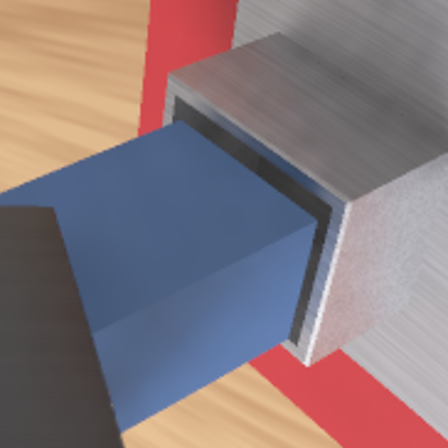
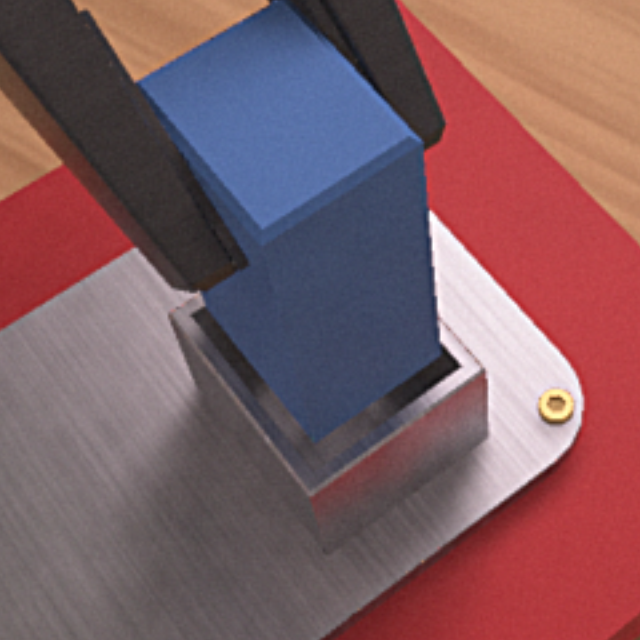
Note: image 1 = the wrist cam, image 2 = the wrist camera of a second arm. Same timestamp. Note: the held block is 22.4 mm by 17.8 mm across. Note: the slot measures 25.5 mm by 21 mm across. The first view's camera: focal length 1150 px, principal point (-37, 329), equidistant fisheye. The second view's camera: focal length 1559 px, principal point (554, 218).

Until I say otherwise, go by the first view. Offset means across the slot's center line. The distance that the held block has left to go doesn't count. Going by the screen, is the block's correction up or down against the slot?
The correction is up on the screen.
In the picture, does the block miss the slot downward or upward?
It misses downward in the picture.
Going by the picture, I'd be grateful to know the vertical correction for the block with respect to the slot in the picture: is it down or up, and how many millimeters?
Up, 0.8 mm
